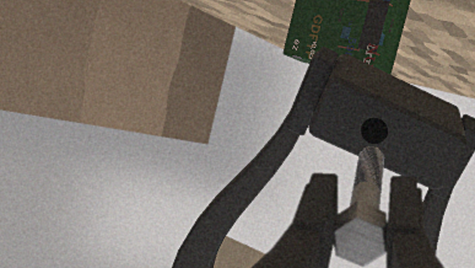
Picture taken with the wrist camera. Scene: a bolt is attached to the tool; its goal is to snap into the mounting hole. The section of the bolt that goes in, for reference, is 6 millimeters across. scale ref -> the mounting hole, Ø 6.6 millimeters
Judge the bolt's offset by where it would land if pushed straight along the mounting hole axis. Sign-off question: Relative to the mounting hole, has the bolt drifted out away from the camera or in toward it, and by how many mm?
Out away from the camera, 2.5 mm
